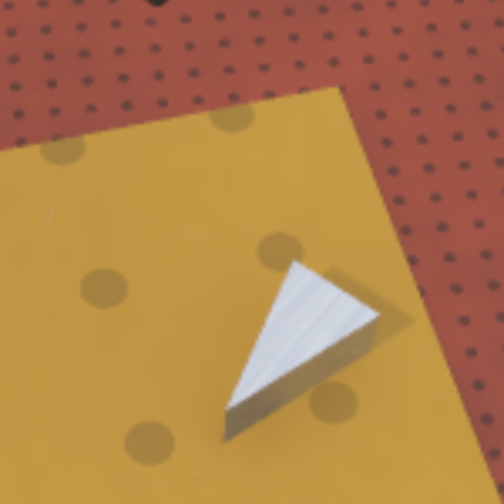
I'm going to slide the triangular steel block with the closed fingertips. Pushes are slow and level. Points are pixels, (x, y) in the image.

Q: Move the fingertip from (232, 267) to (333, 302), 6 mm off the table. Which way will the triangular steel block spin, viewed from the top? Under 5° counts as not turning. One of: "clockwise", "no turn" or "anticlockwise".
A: clockwise
